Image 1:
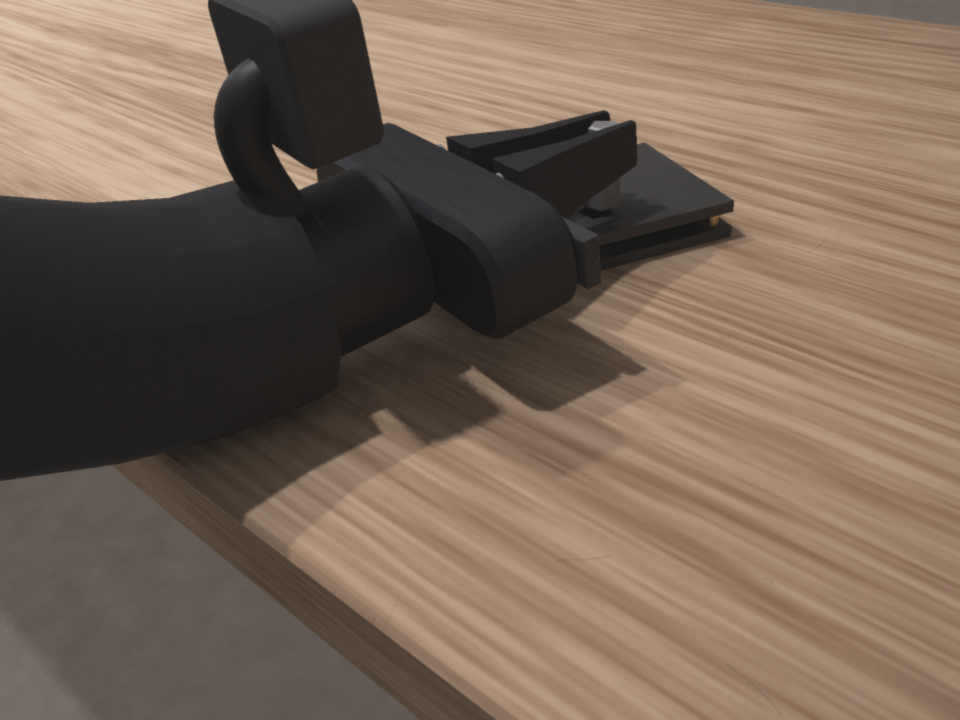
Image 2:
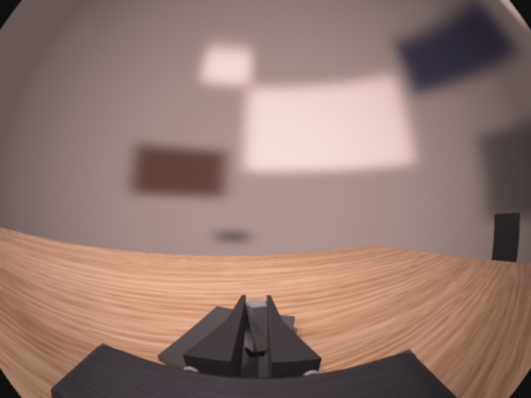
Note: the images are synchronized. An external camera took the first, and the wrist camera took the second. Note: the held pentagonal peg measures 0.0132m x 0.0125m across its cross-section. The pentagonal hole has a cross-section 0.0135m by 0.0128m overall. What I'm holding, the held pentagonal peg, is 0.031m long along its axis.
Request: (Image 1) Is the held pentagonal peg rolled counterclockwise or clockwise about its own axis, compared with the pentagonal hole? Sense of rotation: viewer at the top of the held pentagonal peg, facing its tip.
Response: counterclockwise

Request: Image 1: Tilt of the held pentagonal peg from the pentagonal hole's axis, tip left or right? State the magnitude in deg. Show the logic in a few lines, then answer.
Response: Tip at (600, 205)
30 mm back along its center line: (606, 127)
If it were straight, that would be at (600, 129)
The difference has a component of 5.7 px right
At about 2.8 px/mm, that's 5.7 / 2.8 = 2.0 mm
Its top leans asin(2.0 / 30) = 4° that way, so its tip points left
Final answer: 4 degrees left

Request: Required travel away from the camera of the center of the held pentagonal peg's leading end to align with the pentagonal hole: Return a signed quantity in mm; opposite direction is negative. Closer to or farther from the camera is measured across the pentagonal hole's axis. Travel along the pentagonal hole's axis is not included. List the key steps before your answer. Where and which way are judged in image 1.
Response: Image 1: tip at (600, 205), pentagonal hole at (596, 210)
Image 2: tip at (257, 347), pentagonal hole at (256, 350)
Let g be the gap along the axis, d the offset away from image 1's camera, and s the offset to the right in image 1
s ≈ 1.3 mm
In image 1 it looks 1.7 mm out along the axis: 0.9 g + 0.44 d = 1.7
In image 2 it looks 0.6 mm across the axis (right is positive): -0.73 d + 0.69 s = 0.6
Solving: g = 1.7 mm, d = 0.4 mm
Final answer: -0.4

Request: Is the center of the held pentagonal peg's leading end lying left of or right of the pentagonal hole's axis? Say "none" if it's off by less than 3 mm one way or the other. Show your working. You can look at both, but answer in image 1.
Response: Tip at (600, 205), pentagonal hole at (596, 210)
Gap along the axis ≈ 1.6 mm
Pushed straight in, it lands at (600, 209)
Its miss has a component of 3.5 px right
Scale that way ≈ 2.65 px/mm
Offset = 3.5 / 2.65 = 1.3 mm
Final answer: none

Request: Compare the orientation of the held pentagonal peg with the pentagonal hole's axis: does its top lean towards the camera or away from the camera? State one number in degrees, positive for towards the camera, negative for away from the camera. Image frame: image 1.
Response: -3

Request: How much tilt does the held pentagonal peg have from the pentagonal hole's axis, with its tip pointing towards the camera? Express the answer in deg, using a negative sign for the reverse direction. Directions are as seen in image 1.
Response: +3
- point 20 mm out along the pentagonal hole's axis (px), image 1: (596, 160)
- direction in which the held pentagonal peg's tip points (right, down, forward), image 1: [0.00, 0.85, 0.53]
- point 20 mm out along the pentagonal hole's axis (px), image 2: (255, 324)
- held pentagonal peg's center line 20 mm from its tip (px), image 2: (256, 319)
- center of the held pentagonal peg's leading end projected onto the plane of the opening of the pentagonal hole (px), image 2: (257, 349)

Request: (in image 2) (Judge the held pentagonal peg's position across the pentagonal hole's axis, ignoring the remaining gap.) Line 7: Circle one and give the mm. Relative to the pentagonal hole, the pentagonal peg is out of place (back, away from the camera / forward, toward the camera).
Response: Back, away from the camera, 1.2 mm

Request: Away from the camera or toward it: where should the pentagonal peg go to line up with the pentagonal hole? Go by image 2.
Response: Toward it

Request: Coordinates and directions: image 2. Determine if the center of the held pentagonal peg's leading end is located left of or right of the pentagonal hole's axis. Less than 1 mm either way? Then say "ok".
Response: ok
